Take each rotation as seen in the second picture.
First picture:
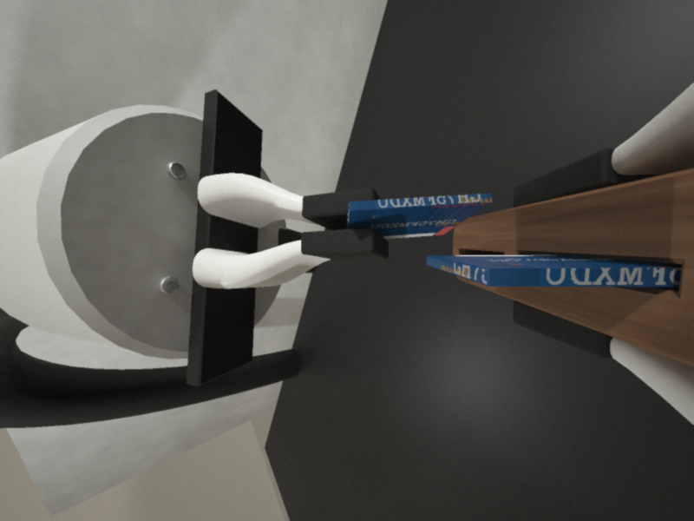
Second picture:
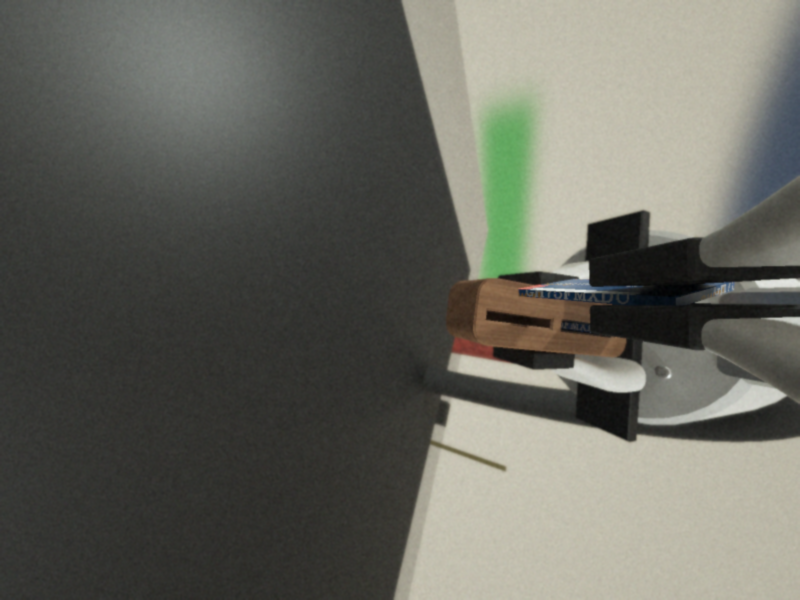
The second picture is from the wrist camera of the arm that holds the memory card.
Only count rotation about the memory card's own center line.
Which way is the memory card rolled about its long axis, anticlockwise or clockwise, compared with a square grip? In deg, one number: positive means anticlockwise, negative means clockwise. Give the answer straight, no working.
7
